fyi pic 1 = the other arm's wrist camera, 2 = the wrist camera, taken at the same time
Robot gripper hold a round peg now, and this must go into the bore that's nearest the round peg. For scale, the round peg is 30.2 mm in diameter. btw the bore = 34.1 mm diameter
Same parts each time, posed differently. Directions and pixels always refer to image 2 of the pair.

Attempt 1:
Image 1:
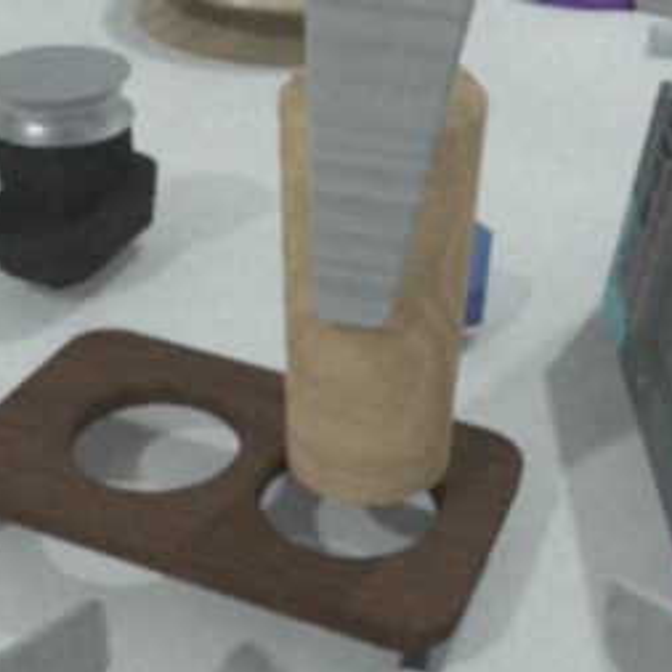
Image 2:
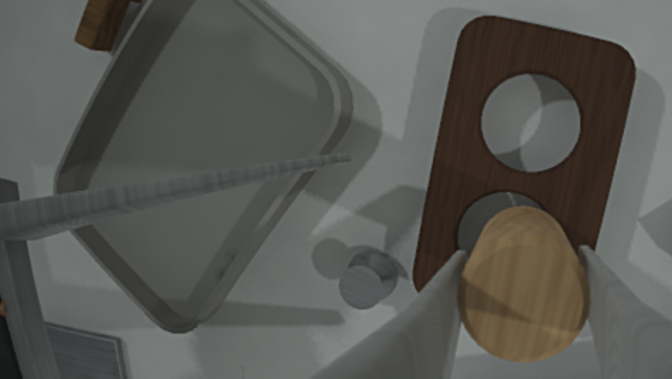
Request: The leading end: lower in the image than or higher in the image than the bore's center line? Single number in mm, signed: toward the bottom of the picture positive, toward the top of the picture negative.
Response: +2.1
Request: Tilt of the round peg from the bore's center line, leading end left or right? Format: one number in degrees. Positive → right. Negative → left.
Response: 0

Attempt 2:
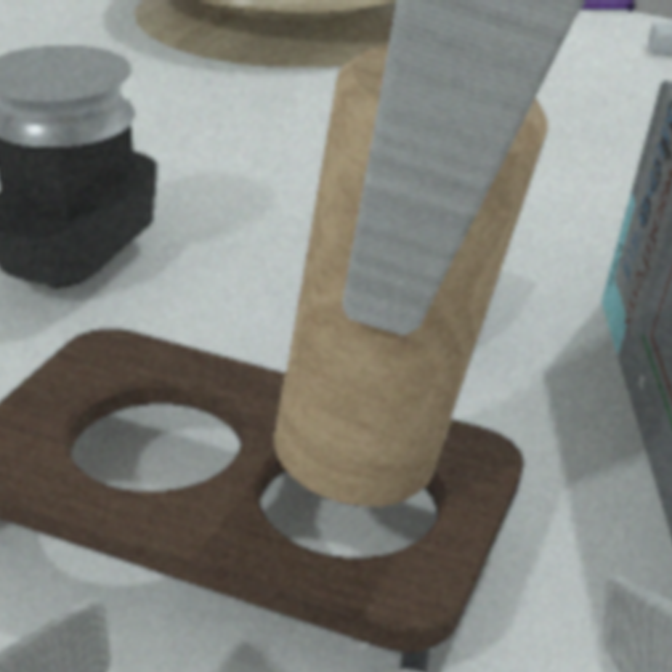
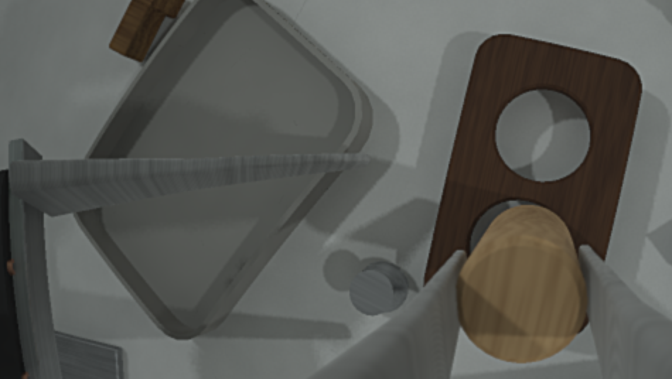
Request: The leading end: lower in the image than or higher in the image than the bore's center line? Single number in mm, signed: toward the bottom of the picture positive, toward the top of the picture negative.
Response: -0.4
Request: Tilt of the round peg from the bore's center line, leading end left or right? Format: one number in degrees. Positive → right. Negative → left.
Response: +2

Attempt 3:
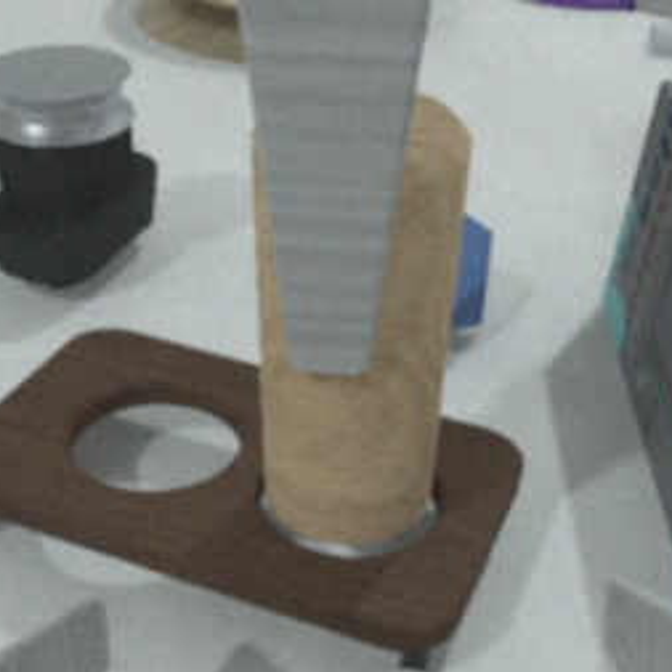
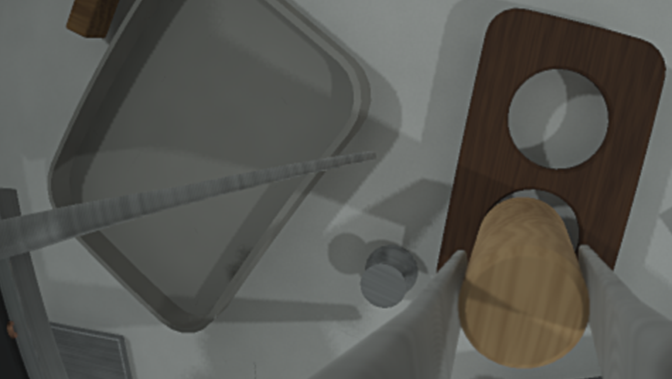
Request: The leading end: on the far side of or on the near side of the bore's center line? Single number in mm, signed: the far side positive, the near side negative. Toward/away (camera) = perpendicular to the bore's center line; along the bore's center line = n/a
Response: -0.8
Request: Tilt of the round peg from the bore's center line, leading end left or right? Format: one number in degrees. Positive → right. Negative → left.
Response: +2

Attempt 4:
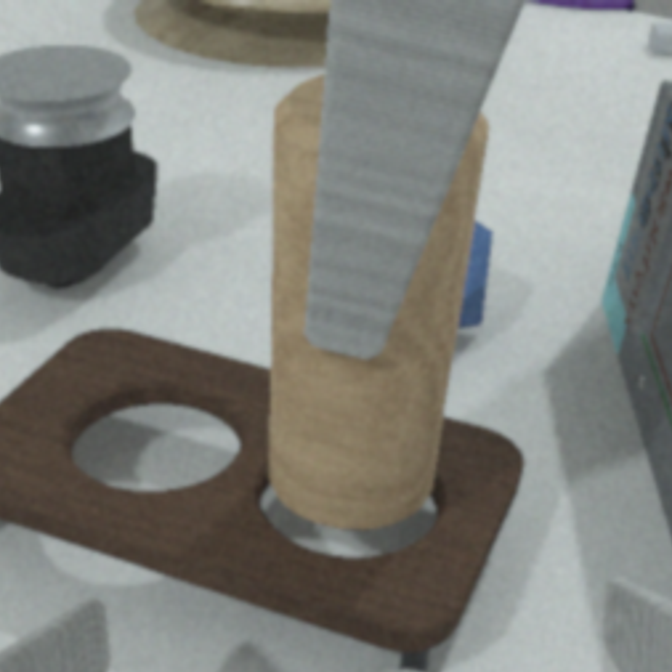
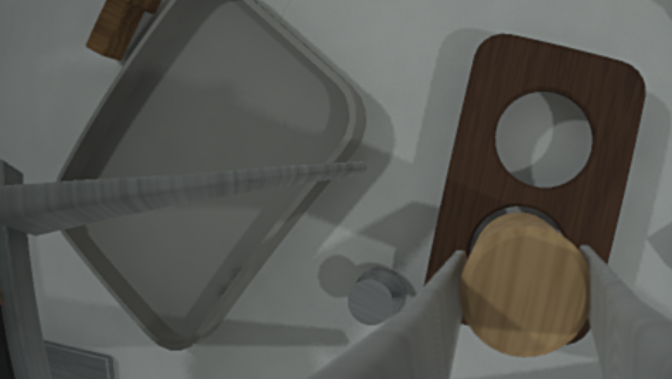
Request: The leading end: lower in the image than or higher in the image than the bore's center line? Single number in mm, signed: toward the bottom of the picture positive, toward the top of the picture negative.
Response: -0.1
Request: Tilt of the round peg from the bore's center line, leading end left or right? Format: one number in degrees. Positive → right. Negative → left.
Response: 0
